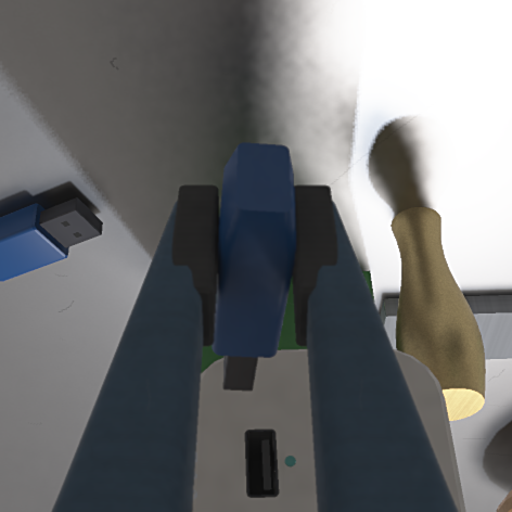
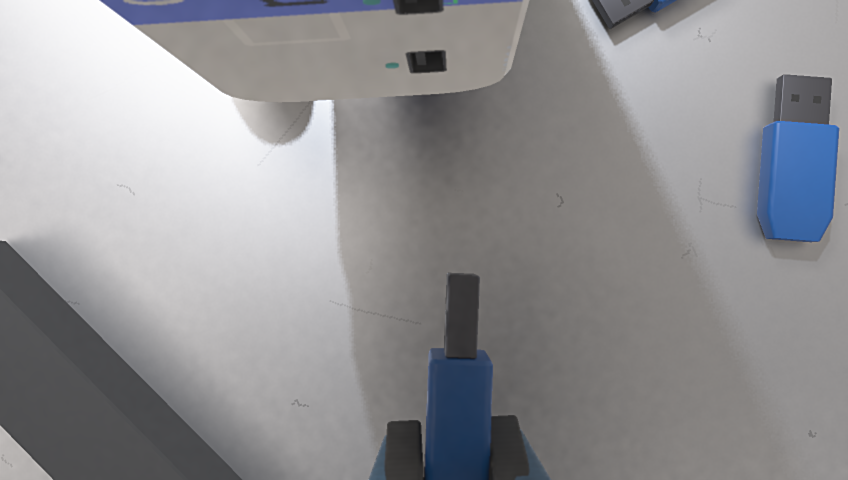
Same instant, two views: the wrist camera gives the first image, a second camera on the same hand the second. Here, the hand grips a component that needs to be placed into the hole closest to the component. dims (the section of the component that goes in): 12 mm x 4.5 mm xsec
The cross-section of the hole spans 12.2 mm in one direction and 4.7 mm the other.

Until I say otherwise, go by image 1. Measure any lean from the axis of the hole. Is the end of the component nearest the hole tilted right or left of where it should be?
left

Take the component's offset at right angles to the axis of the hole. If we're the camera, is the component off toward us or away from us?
away from us

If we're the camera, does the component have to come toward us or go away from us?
toward us

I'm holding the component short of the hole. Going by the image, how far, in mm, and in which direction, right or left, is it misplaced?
3.7 mm, left

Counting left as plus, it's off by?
3.7 mm

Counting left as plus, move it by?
-3.7 mm

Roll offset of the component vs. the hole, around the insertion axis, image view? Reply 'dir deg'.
cw 2
